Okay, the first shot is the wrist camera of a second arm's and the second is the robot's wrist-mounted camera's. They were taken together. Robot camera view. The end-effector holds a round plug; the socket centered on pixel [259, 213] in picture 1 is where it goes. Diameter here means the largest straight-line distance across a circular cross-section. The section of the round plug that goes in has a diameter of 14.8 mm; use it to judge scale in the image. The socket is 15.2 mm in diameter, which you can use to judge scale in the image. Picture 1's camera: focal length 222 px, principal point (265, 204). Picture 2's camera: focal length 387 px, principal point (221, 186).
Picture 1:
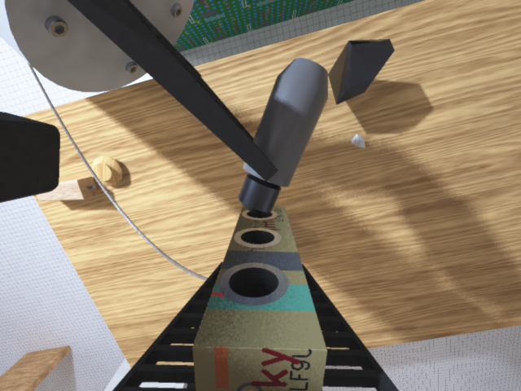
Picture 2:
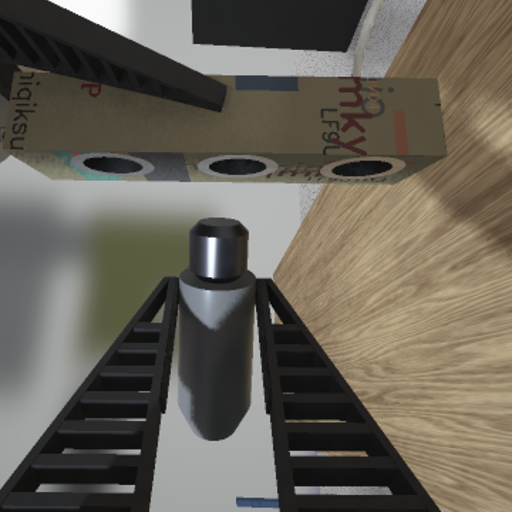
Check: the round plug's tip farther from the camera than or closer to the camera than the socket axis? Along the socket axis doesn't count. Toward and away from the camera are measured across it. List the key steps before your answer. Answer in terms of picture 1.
Picture 1: tip at (253, 208), socket at (259, 213)
Picture 2: tip at (219, 221), socket at (361, 168)
Let g be the gap along the axis, d the offset away from picture 1's camera, and s the offset to the right in picture 1
s ≈ -3.2 mm
In picture 1 it looks 2.3 mm out along the axis: 0.95 g + 0.31 d = 2.3
In picture 2 it looks -34.0 mm across the axis (right is positive): 0.94 d - 0.33 s = -34.0
Solving: g = 14.6 mm, d = -37.3 mm
Answer: closer
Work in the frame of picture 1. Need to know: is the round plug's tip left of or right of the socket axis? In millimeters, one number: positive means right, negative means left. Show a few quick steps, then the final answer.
Tip at (253, 208), socket at (259, 213)
Gap along the axis ≈ 14.7 mm
Pushed straight in, it lands at (252, 241)
Its miss has a component of 6.3 px left
Scale that way ≈ 1.97 px/mm
Offset = 6.3 / 1.97 = 3.2 mm
Answer: -3.2
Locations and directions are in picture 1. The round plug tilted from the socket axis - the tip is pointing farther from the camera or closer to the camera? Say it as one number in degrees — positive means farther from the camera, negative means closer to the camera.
2
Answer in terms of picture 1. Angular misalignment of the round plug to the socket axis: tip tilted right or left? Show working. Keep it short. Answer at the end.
Tip at (253, 208)
50 mm back along its center line: (305, 81)
If it were straight, that would be at (255, 69)
The difference has a component of 50.4 px right
At about 2.88 px/mm, that's 50.4 / 2.88 = 17.5 mm
Its rear end leans asin(17.5 / 50) = 20° that way, so its tip points left
Answer: left
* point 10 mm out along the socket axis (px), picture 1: (260, 197)
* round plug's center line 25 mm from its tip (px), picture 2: (216, 317)
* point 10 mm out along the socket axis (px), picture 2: (364, 206)
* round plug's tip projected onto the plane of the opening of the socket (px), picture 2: (220, 164)
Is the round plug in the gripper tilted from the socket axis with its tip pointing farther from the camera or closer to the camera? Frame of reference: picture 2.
closer
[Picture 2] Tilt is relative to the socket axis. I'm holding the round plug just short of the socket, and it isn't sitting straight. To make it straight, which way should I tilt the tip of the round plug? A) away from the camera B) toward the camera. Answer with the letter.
A
